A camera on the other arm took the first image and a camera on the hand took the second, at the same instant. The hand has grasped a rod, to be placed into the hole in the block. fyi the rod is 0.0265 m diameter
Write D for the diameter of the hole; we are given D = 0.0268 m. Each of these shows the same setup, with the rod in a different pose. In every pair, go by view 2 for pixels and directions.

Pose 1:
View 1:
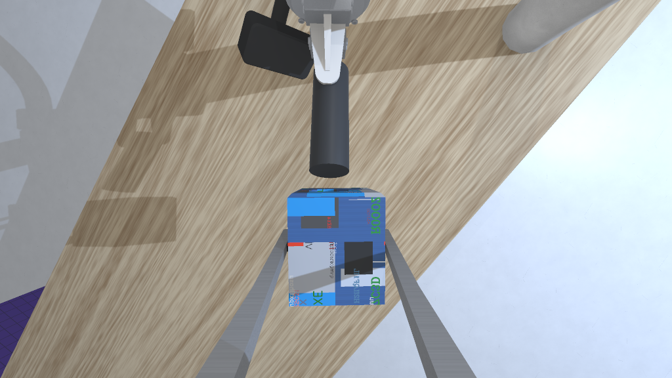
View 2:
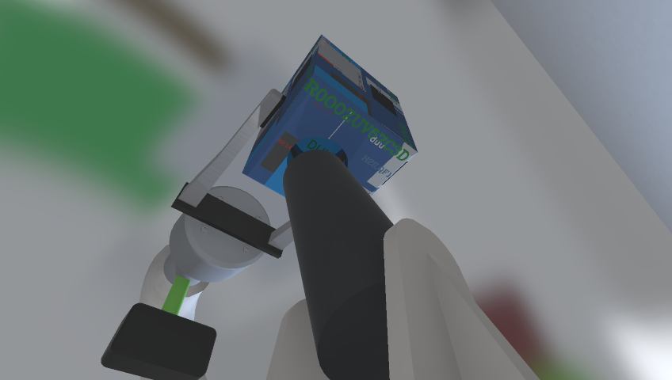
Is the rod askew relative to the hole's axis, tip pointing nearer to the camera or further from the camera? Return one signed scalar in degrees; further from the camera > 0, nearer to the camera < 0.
+17.0
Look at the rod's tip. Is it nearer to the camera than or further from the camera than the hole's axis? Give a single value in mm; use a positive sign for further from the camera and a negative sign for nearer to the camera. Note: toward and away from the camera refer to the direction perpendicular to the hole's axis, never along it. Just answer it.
0
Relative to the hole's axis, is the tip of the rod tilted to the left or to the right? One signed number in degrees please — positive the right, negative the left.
-11.6
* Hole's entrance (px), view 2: [317, 164]
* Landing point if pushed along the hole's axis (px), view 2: [317, 164]

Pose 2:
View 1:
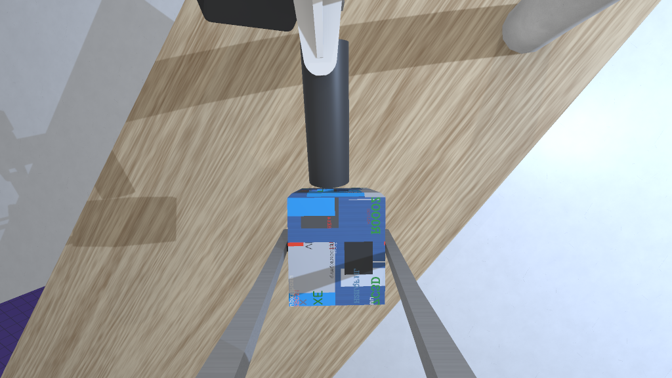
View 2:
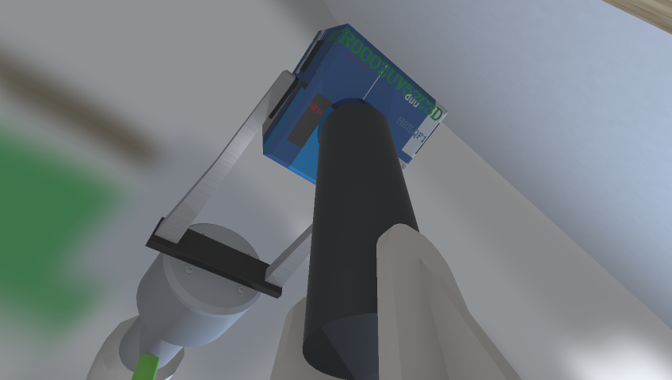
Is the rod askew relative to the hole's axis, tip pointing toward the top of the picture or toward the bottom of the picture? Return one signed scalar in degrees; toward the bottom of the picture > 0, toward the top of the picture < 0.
-14.1
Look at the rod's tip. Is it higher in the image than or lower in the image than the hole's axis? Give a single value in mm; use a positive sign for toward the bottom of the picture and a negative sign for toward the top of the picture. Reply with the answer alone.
0
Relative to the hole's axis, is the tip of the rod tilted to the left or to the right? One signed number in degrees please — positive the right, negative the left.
+12.1
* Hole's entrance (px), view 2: [350, 132]
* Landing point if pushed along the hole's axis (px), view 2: [350, 132]

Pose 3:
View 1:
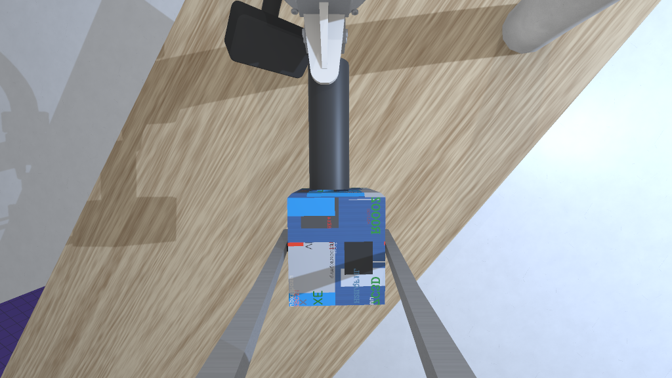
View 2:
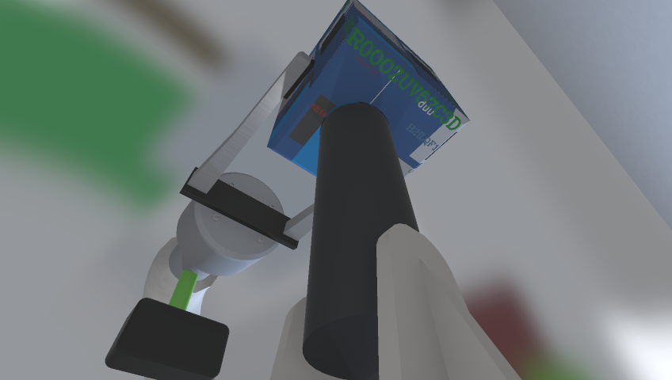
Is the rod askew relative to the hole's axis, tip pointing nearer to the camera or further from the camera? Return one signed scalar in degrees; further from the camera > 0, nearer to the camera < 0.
0.0
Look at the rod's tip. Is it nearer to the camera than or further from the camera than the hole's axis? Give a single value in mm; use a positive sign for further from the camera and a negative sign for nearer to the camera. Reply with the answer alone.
0
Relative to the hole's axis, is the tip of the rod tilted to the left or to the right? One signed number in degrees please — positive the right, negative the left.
0.0
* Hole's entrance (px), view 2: [354, 134]
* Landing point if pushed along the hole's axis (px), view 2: [354, 134]
